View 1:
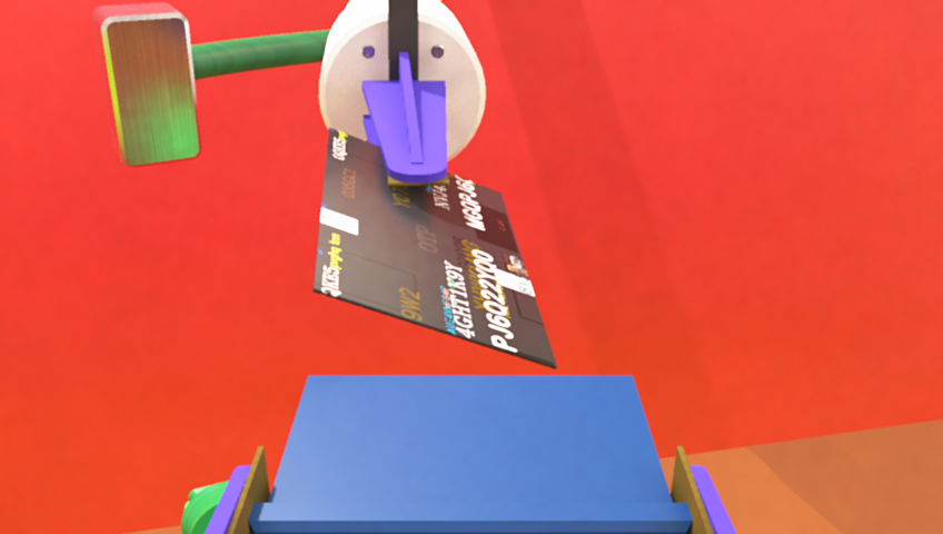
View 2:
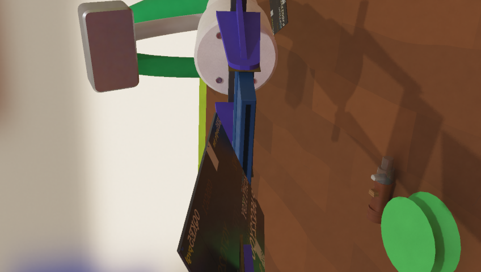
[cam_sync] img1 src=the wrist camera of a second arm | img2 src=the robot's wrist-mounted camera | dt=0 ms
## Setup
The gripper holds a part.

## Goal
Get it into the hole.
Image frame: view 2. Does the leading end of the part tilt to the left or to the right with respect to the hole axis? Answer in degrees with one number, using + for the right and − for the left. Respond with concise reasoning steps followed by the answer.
Leading end at (240, 166)
50 mm back along its center line: (233, 240)
If it were straight, that would be at (246, 253)
The difference has a component of 11.3 px to the left
At about 3.06 px/mm, that's 11.3 / 3.06 = 3.7 mm
Its rear end leans asin(3.7 / 50) = 4° that way, so its leading end points to the right
=> 4
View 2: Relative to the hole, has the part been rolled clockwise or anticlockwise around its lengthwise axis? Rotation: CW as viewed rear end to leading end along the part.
anticlockwise
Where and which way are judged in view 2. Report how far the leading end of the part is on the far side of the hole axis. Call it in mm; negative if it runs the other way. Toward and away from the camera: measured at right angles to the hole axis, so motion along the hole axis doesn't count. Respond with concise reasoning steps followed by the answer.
View 2: leading end at (240, 166), hole at (245, 157)
View 1: leading end at (440, 331), hole at (470, 389)
Let g be the gap along the axis, d the offset away from view 2's camera, and s the offset to the right in view 2
s ≈ -2.6 mm
In view 2 it looks 3.8 mm out along the axis: 0.56 g + 0.83 d + 0.01 s = 3.8
In view 1 it looks -6.0 mm across the axis (right is positive): 0.99 d - 0.11 s = -6.0
Solving: g = 16.2 mm, d = -6.3 mm
=> -6.3
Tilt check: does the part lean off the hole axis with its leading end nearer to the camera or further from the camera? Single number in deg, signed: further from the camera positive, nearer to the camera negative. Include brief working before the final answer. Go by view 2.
If it were straight, the part would be seen about 35° from end-on
It's seen about 29° from end-on
Its rear end leans 35 - 29 = 6° nearer to the camera, so its leading end points further from the camera
=> 6
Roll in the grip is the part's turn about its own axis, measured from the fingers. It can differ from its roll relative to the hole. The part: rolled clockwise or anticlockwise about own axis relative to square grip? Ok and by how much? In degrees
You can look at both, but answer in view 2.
anticlockwise, 23°
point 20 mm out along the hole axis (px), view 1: (470, 335)
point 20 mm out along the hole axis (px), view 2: (247, 183)
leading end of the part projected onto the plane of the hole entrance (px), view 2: (239, 146)
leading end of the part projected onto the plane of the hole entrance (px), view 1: (437, 375)
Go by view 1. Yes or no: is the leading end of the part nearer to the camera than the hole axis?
yes
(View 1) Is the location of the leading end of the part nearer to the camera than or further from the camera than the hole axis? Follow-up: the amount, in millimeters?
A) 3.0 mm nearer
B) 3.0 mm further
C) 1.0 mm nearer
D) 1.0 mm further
A
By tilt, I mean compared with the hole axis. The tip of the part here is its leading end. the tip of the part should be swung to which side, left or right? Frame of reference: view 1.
left
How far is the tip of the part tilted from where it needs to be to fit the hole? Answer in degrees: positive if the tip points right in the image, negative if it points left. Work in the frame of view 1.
+6°
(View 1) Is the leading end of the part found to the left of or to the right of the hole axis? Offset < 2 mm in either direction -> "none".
left
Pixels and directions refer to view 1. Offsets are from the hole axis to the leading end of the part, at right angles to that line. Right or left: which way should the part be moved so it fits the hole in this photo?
right
